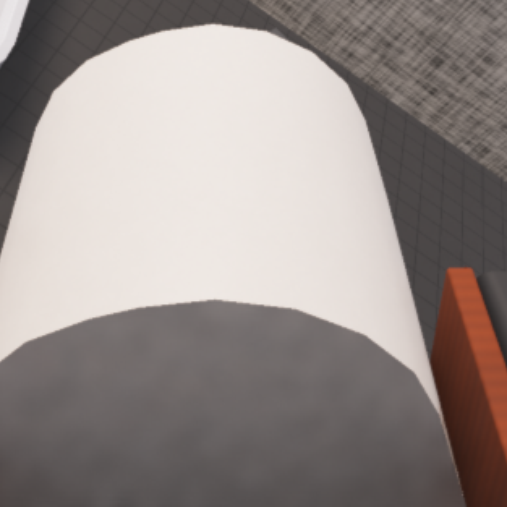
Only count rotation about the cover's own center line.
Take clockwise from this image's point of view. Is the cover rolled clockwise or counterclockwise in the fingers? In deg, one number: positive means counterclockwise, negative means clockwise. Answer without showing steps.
17
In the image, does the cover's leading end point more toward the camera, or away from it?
Away
